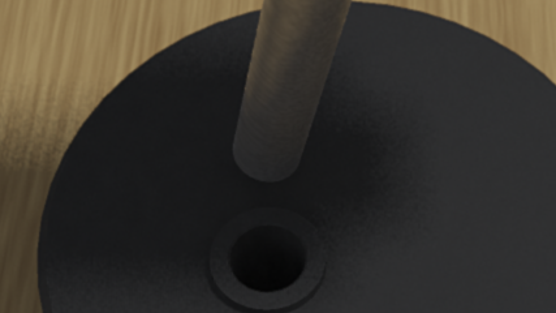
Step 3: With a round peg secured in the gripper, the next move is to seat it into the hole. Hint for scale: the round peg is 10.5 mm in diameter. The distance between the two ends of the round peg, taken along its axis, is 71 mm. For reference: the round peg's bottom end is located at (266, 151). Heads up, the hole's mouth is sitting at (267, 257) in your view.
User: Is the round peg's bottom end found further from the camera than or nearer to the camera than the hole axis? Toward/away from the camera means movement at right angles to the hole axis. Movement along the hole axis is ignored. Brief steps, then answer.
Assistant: Leading end at (266, 151), hole at (267, 257)
Gap along the axis ≈ 2.6 mm
Pushed straight in, it lands at (267, 161)
Its miss has a component of 95.0 px further from the camera
Scale that way ≈ 5.6 px/mm
Offset = 95.0 / 5.6 = 17.0 mm
So: Further
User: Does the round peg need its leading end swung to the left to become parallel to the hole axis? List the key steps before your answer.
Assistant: Leading end at (266, 151)
30 mm back along its center line: (298, 32)
If it were straight, that would be at (252, 20)
The difference has a component of 44.3 px to the right
At about 7.72 px/mm, that's 44.3 / 7.72 = 5.7 mm
Its top leans asin(5.7 / 30) = 11° that way, so its leading end points to the left
So: No
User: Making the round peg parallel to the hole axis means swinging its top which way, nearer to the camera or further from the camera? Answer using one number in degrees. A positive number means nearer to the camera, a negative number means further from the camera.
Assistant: -4
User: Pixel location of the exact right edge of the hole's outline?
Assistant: (305, 252)
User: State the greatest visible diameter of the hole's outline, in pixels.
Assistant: 76 px
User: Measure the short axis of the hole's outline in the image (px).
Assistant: 67 px
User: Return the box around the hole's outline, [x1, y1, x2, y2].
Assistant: [229, 224, 305, 291]
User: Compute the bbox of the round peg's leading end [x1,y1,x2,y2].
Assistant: [232, 122, 300, 181]
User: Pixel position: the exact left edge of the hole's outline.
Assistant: (229, 261)
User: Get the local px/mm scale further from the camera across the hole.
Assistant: 5.9
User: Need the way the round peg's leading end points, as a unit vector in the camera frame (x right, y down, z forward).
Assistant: [-0.21, 0.38, 0.90]
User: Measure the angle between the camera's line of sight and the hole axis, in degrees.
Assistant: 29 degrees
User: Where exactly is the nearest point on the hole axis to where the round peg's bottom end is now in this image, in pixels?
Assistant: (266, 248)
